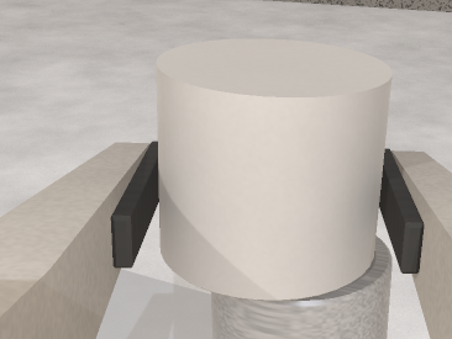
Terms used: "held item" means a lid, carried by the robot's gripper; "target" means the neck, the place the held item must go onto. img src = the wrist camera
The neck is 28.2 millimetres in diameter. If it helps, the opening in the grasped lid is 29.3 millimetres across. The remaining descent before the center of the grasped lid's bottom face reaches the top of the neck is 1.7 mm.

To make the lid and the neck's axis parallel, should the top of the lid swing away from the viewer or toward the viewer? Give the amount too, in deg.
1° toward
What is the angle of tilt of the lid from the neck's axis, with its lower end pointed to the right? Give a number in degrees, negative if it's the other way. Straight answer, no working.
-2
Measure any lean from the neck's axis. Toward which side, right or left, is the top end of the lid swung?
right
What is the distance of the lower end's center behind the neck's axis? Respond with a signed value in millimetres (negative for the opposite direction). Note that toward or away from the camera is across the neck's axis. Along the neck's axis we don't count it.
-0.4
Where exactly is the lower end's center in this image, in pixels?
x=268, y=243
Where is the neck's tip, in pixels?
x=301, y=252
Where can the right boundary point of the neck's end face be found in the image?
x=388, y=252
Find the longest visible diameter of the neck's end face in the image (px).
175
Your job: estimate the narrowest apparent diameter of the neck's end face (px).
87
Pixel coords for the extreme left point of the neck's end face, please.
x=214, y=251
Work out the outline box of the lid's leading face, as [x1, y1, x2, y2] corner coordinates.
[160, 199, 373, 301]
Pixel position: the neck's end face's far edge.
x=300, y=213
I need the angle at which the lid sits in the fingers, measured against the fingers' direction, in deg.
88
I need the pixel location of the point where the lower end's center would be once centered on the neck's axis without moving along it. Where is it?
x=301, y=242
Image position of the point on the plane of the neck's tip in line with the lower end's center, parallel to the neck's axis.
x=268, y=253
